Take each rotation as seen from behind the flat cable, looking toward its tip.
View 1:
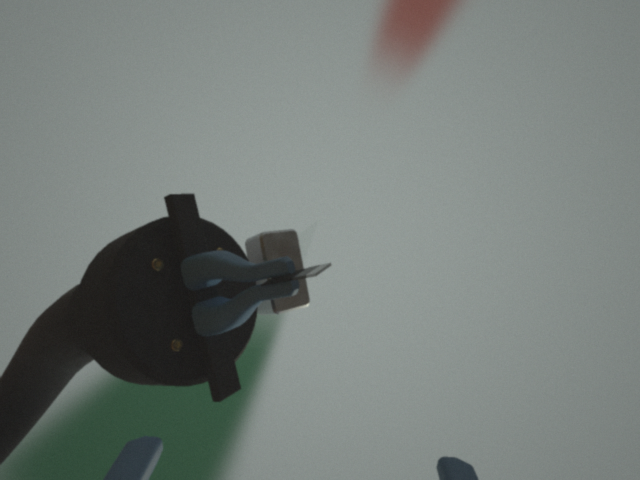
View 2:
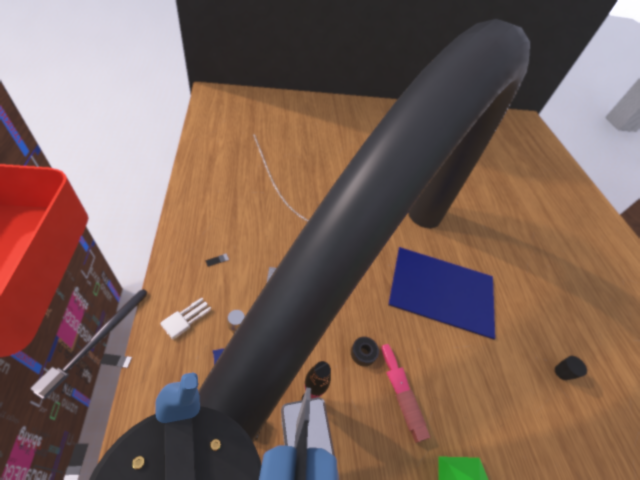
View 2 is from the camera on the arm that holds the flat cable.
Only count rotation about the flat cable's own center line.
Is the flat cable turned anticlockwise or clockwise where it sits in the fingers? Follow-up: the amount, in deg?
Clockwise, 11°
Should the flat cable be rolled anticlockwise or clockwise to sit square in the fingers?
Anticlockwise
